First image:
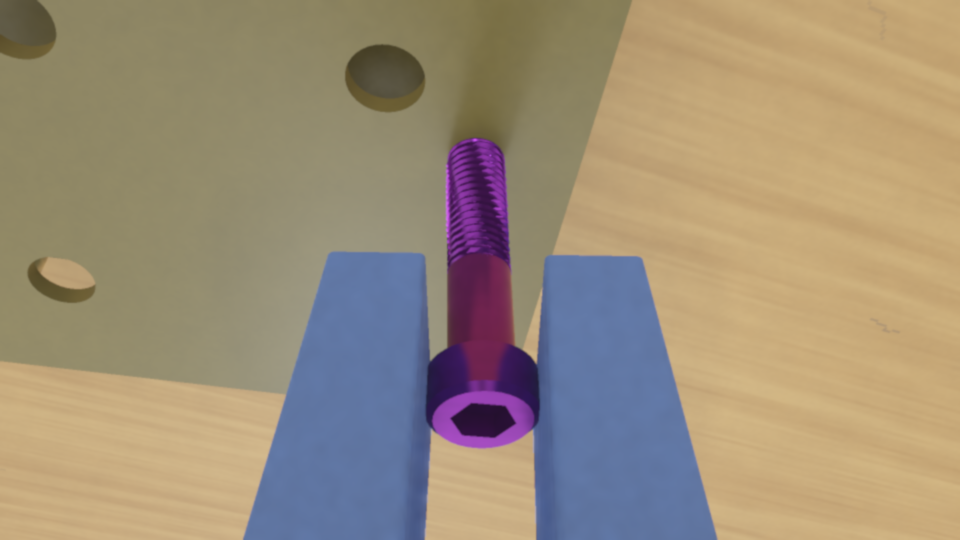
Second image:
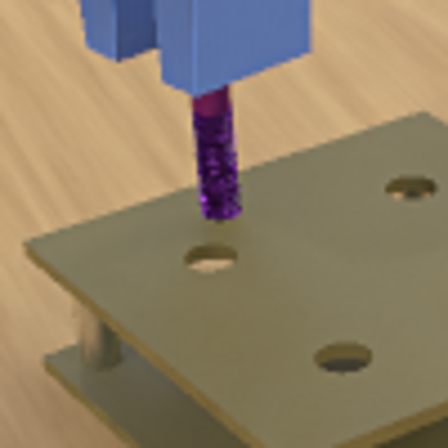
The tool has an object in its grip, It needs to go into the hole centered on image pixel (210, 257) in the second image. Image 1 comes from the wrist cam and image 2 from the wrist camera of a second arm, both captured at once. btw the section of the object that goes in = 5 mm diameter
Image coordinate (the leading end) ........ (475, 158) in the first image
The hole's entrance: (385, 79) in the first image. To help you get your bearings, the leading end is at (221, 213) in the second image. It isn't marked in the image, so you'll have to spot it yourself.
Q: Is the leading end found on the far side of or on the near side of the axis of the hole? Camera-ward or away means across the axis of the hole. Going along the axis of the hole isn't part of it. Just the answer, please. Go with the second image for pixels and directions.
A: far side
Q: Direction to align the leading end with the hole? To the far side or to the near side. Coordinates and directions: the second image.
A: near side
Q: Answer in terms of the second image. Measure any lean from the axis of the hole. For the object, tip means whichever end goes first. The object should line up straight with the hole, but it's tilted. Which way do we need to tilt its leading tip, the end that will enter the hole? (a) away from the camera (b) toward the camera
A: a
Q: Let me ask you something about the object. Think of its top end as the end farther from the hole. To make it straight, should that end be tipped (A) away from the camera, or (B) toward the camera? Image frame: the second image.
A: B
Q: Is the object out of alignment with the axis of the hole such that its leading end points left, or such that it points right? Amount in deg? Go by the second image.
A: 0.6° left
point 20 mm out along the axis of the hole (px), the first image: (359, 255)
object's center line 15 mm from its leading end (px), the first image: (479, 292)
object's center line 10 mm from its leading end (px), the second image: (214, 134)
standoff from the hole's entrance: 0.000 m
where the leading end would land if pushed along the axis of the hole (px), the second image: (221, 215)
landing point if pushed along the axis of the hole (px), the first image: (475, 156)
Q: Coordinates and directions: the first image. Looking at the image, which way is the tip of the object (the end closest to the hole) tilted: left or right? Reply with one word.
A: left
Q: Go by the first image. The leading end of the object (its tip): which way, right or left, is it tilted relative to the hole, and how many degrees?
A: Left, 2.3°
